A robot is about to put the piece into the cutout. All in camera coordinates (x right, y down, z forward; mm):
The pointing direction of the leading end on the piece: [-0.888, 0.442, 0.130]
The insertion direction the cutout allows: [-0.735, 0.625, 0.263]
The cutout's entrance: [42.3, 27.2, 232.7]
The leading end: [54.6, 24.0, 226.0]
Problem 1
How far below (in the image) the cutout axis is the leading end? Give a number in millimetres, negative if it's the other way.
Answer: 6

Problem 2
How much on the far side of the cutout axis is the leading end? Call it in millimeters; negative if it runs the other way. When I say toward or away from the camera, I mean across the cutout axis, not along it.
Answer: -2

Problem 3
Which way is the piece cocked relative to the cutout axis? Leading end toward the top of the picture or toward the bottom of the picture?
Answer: up

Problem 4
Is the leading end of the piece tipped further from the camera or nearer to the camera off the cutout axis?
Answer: nearer
